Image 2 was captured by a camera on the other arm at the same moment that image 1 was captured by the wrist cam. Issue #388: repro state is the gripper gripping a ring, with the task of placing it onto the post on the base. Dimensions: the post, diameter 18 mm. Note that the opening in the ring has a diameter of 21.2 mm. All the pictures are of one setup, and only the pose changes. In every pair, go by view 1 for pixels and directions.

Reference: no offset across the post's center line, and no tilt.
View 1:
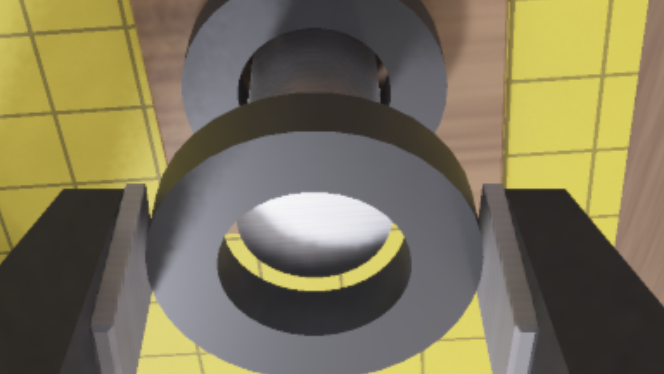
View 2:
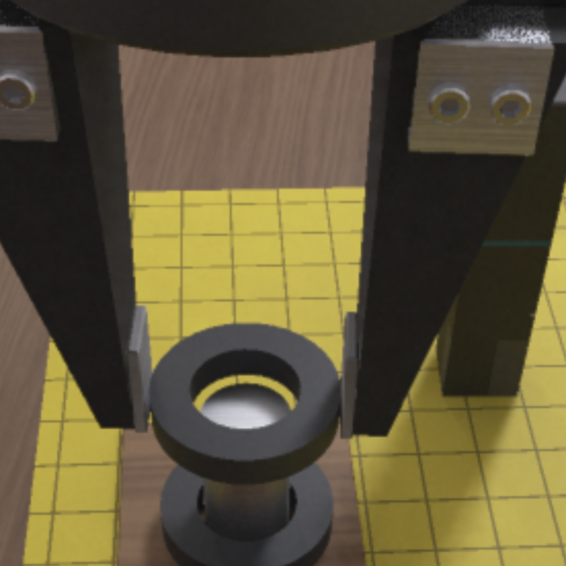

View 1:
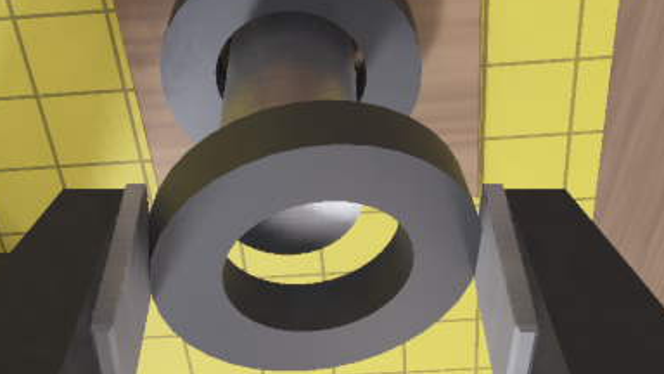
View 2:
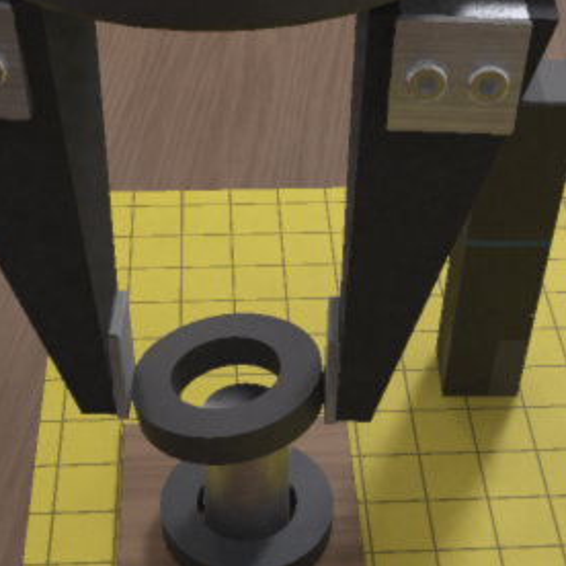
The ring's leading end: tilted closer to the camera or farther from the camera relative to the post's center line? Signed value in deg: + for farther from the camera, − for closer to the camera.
-5.0
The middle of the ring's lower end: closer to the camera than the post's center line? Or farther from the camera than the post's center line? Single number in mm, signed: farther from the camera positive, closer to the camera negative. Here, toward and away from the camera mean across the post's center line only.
0.4
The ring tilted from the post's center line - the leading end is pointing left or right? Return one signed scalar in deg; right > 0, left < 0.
-8.3
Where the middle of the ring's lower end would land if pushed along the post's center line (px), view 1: x=310, y=202
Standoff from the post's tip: 3.7 mm

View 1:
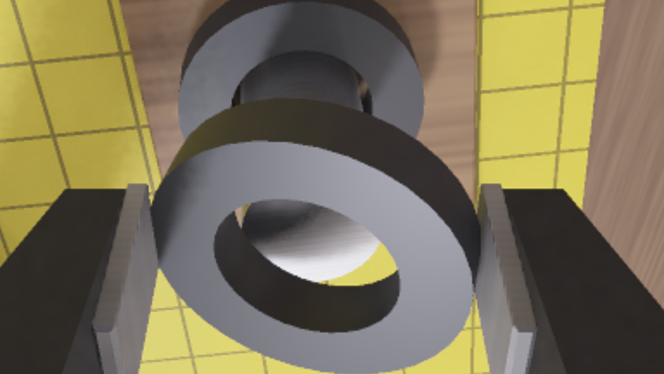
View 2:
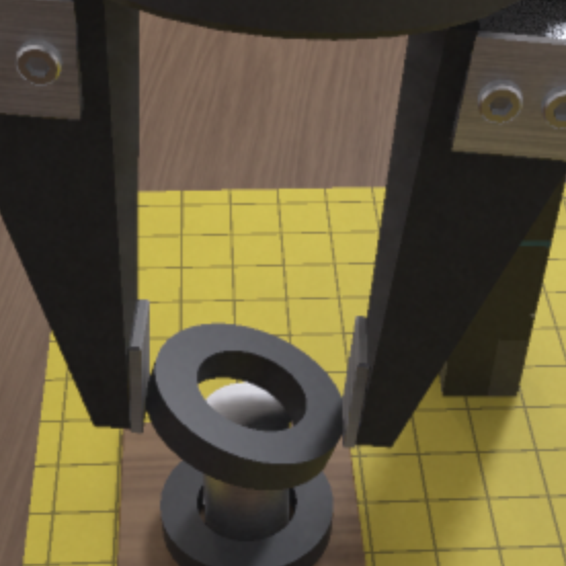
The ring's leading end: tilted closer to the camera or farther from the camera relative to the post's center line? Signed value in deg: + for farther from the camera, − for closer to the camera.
-4.2
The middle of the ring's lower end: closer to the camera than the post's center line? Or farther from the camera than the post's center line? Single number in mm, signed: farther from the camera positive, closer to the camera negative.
-7.7
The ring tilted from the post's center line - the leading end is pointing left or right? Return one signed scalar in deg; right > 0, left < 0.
18.9
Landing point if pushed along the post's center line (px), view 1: x=317, y=181
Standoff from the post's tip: 7.7 mm
